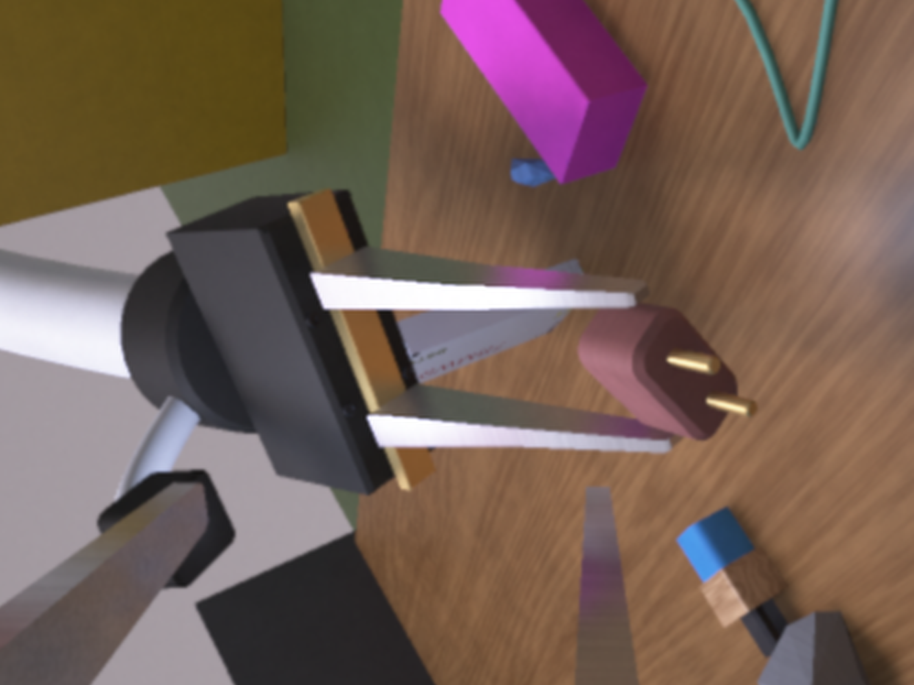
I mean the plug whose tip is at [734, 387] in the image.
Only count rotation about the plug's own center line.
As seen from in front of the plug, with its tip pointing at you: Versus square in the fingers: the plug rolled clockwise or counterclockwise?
counterclockwise
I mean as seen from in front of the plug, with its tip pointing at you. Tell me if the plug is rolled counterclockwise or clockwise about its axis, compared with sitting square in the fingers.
counterclockwise
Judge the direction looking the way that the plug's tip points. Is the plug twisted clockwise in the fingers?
yes
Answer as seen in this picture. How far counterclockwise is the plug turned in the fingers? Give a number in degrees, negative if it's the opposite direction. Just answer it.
29
